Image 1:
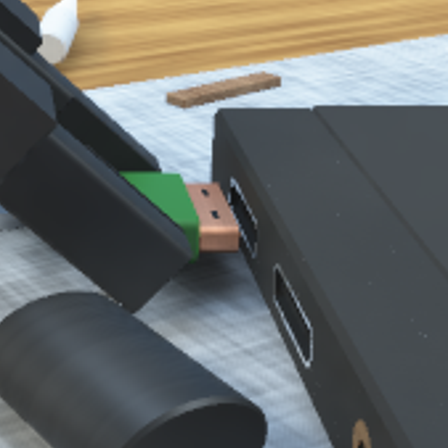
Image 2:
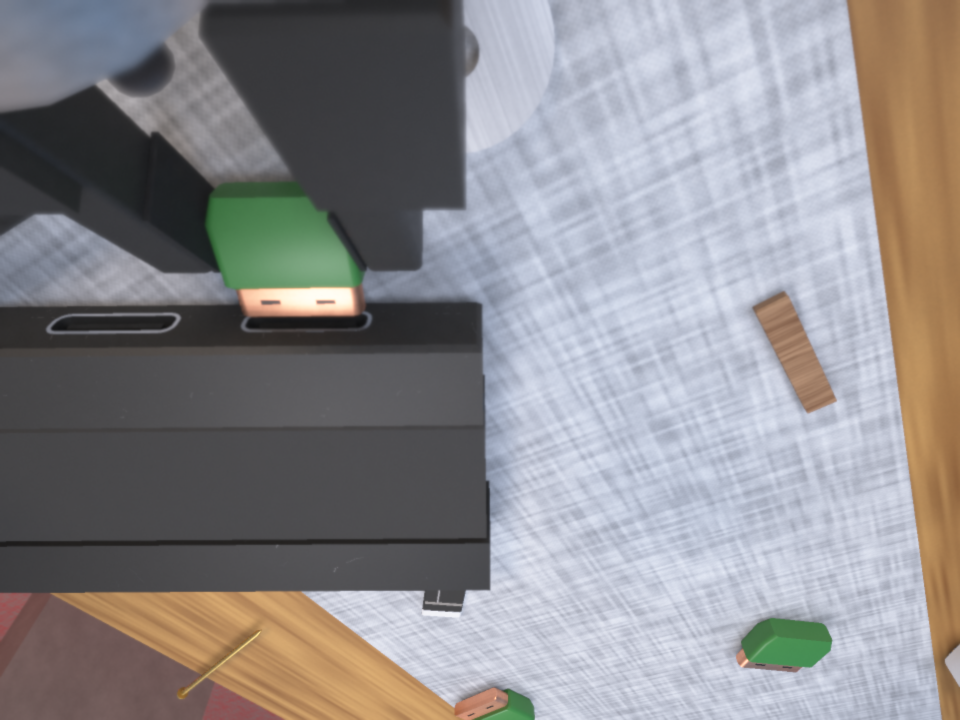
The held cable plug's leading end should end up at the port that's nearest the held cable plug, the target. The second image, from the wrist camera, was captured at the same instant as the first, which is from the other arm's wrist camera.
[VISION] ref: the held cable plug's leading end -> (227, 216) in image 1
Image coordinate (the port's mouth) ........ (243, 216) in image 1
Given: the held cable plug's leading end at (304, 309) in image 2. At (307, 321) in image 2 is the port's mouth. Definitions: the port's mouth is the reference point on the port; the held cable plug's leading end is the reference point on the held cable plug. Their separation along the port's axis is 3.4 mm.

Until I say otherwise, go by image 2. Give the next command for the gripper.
It's lined up and straight, so guide it straight in.
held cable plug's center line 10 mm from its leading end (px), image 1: (182, 216)
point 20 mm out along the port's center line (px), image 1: (152, 217)
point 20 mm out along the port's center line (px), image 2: (289, 246)
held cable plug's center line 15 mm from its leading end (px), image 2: (291, 253)
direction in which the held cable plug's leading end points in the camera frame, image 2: [0.01, 0.78, 0.63]
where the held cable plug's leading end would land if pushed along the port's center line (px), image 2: (307, 321)
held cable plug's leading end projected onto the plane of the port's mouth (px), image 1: (243, 216)
